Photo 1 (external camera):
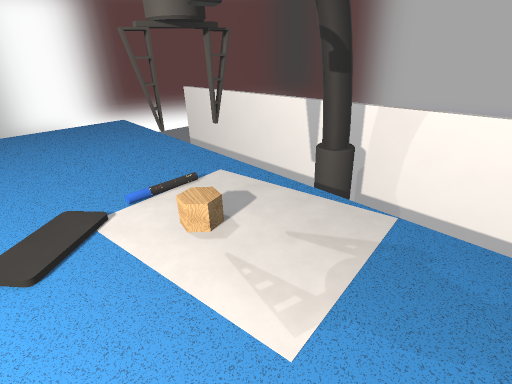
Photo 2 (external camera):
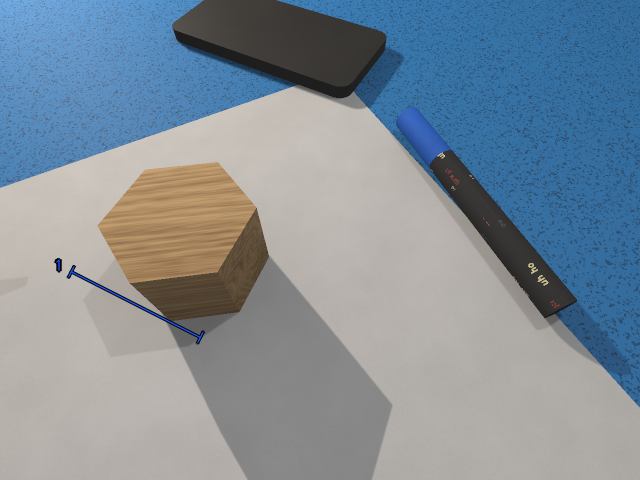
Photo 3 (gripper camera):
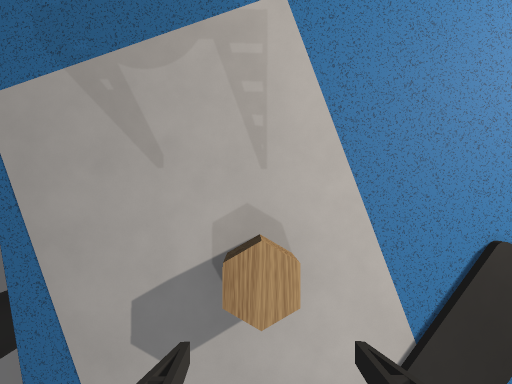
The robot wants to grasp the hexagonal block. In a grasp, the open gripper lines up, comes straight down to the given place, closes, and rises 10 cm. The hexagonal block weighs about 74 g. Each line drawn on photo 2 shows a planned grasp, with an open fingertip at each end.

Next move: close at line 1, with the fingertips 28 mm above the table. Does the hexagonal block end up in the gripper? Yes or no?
No
